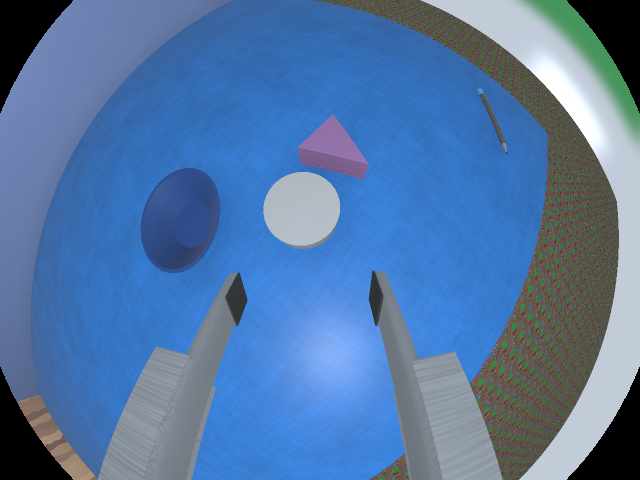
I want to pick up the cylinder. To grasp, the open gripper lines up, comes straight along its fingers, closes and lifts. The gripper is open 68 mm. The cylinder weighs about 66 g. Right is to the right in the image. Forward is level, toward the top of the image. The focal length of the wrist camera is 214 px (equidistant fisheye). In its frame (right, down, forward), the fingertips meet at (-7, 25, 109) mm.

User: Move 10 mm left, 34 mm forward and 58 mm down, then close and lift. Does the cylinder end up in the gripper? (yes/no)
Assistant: no

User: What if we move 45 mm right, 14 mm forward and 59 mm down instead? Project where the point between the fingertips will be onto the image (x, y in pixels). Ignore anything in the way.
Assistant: (368, 264)

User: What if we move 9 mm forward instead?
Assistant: (305, 270)

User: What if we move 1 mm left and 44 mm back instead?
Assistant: (305, 365)

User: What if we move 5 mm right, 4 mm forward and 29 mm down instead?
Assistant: (317, 278)

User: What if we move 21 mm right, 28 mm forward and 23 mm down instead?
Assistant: (341, 240)

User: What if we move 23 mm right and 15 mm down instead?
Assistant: (347, 285)

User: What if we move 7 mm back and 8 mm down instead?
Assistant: (306, 299)
